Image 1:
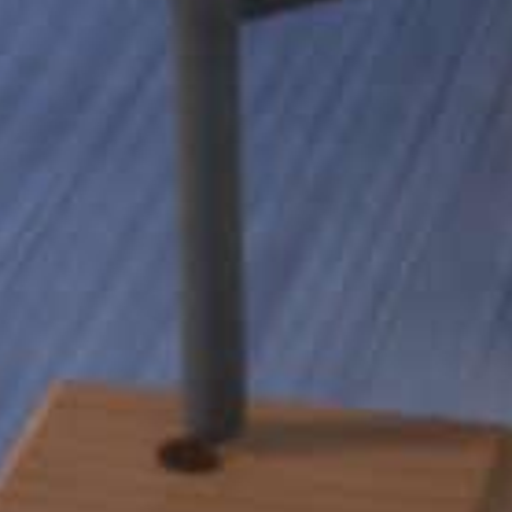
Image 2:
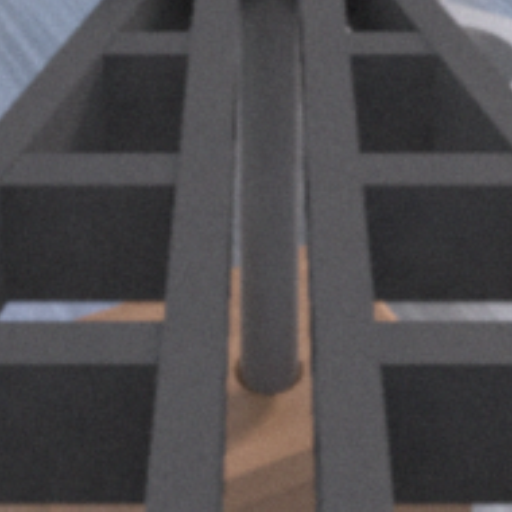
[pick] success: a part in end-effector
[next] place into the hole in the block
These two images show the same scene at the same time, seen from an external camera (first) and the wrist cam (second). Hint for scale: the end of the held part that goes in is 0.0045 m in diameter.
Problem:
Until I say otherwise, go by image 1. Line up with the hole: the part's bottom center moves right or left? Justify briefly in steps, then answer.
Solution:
Bottom at x=215, y=440, hole at x=195, y=454
Gap along the axis ≈ 0.1 mm
Pushed straight in, it lands at x=215, y=442
Its miss has a component of 19.7 px right
Scale that way ≈ 14.73 px/mm
Offset = 19.7 / 14.73 = 1.3 mm
Final answer: left
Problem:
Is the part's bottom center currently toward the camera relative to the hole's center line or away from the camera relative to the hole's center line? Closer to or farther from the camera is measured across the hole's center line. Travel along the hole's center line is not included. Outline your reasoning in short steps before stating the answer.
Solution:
Image 1: bottom at x=215, y=440, hole at x=195, y=454
Image 2: bottom at x=269, y=387, hole at x=268, y=369
Let g be the gap along the axis, d the offset away from image 1's camera, and s the offset to the right in image 1
s ≈ 1.3 mm
In image 1 it looks 0.9 mm out along the axis: 0.88 g + 0.48 d = 0.9
In image 2 it looks -1.3 mm out along the axis: 0.76 g - 0.49 d - 0.43 s = -1.3
Solving: g = 0.1 mm, d = 1.7 mm
Final answer: away
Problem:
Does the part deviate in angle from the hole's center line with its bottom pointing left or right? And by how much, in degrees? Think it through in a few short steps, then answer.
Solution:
Bottom at x=215, y=440
30 mm back along its center line: x=205, y=34
If it were straight, that would be at x=205, y=34
The difference has a component of 0.0 px right
At about 15.45 px/mm, that's 0.0 / 15.45 = 0.0 mm
Its top leans asin(0.0 / 30) = 0° that way
Final answer: 0°
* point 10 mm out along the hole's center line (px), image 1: x=192, y=323
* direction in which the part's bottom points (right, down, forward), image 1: [0.02, 0.87, 0.49]
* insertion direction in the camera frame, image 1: [0.02, 0.87, 0.49]
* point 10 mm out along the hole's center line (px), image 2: x=268, y=262
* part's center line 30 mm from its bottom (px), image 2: x=269, y=43
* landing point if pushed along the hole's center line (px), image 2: x=269, y=389
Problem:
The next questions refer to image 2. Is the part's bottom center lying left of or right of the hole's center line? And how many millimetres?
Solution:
right, 0.1 mm
